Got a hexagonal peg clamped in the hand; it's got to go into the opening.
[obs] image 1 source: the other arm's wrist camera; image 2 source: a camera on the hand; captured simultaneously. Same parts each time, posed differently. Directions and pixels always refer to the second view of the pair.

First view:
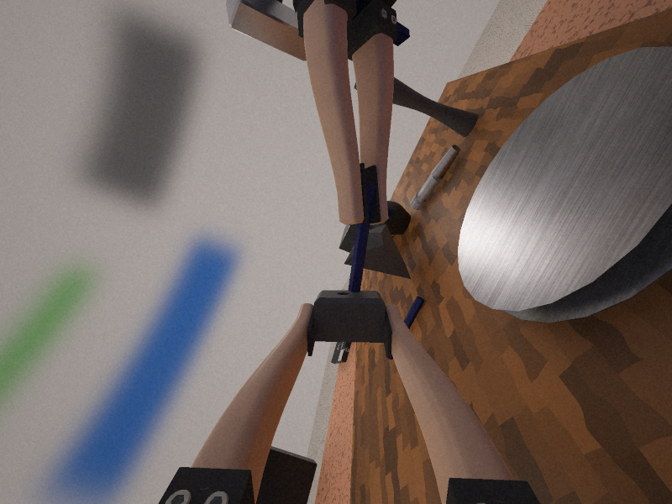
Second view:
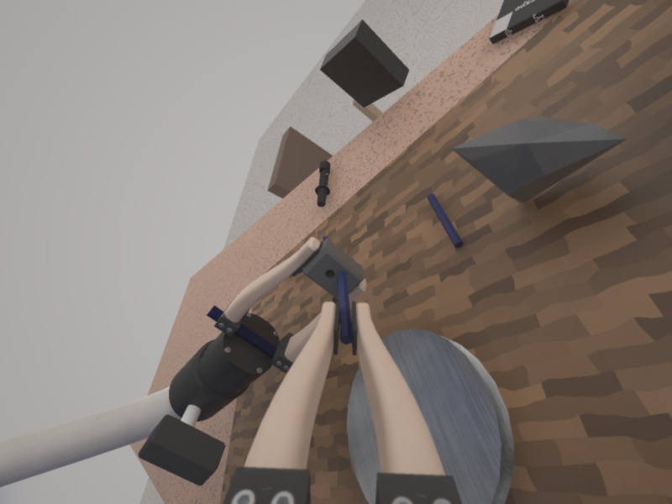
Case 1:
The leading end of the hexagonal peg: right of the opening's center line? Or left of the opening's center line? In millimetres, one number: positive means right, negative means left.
8.2

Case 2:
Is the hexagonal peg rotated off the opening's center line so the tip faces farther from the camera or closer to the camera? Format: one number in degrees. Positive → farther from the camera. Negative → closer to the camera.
-9

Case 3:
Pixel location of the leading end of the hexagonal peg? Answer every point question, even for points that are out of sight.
[341, 274]

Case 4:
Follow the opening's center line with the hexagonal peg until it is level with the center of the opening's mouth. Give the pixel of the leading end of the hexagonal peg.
[341, 274]

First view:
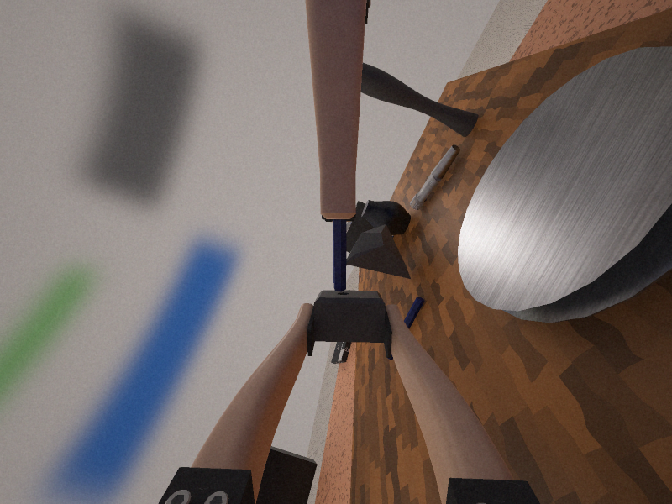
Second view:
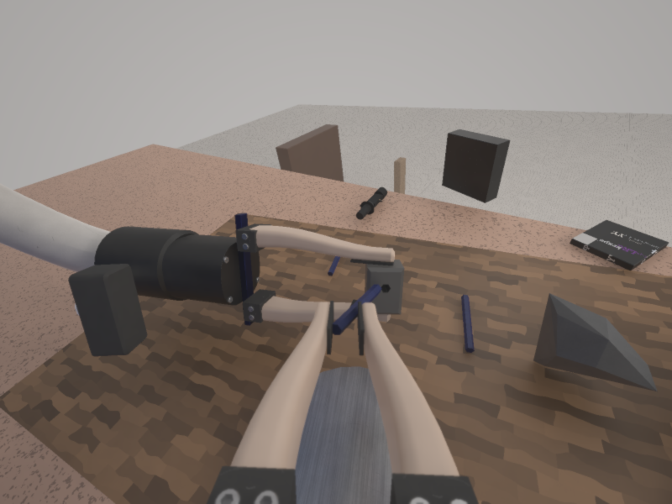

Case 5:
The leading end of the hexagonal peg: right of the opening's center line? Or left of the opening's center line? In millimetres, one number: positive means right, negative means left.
-5.8

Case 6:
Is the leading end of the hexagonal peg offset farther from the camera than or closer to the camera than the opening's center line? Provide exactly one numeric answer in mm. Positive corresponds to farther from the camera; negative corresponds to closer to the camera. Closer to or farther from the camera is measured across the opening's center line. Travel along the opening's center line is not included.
-3.5

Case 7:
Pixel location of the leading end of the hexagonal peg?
[377, 288]

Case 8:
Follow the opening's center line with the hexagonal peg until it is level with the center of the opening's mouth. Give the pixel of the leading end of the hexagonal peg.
[376, 286]

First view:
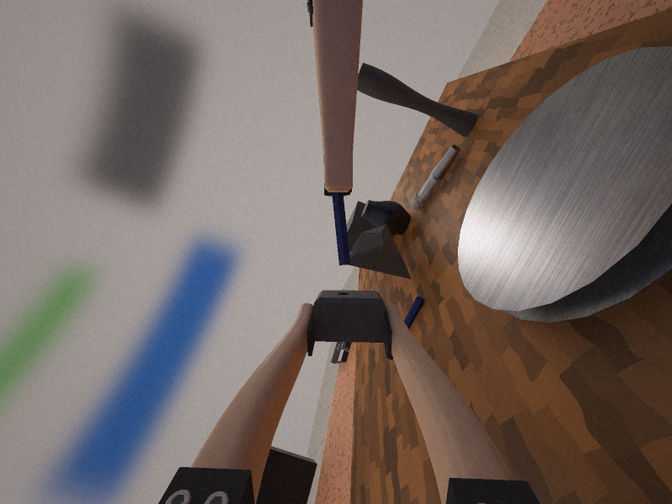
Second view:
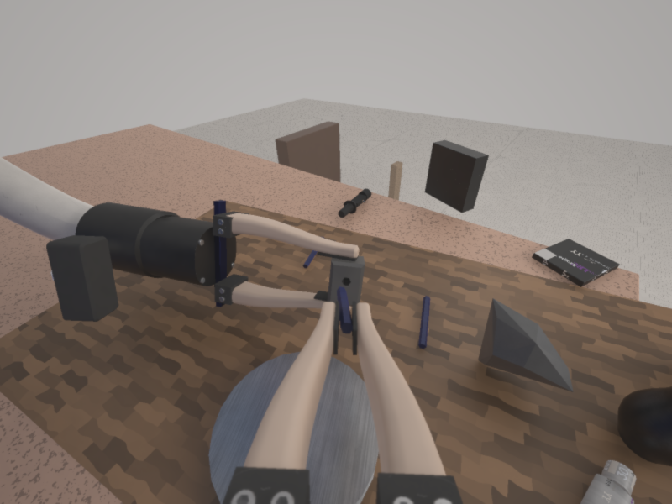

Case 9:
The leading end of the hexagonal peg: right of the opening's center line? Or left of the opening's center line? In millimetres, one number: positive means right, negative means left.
-3.4

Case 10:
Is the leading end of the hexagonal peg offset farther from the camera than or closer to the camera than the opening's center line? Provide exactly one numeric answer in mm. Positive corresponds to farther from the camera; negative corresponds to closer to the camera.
0.7

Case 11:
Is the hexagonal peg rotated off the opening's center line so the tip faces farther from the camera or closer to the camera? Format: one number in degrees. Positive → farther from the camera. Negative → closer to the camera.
6

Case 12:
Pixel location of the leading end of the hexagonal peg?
[341, 291]

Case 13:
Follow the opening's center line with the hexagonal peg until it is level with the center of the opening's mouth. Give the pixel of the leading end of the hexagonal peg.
[341, 282]

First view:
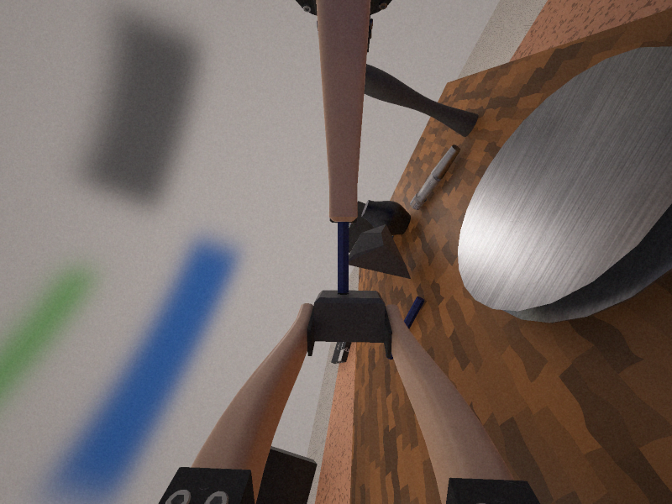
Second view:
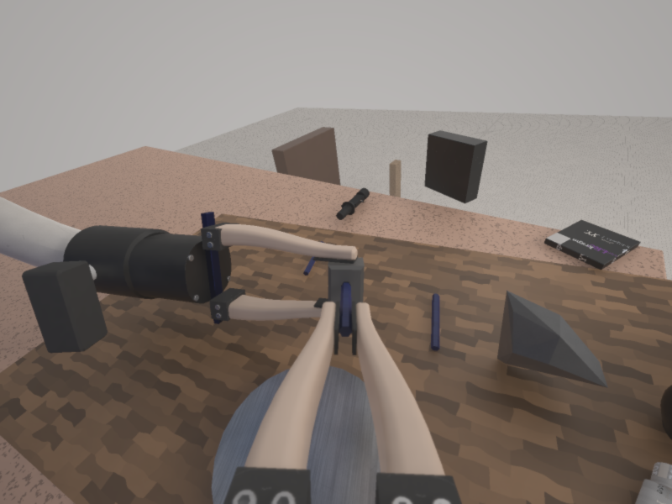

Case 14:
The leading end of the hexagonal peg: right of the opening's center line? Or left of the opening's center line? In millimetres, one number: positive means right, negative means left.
0.0

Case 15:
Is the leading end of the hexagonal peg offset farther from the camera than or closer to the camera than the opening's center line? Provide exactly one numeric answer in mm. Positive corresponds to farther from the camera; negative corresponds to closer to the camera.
0.0

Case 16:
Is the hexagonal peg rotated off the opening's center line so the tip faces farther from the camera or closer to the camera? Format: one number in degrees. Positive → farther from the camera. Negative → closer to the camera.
0

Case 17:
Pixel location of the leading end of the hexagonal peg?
[346, 286]

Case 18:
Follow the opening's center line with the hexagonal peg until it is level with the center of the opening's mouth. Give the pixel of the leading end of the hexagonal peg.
[346, 286]
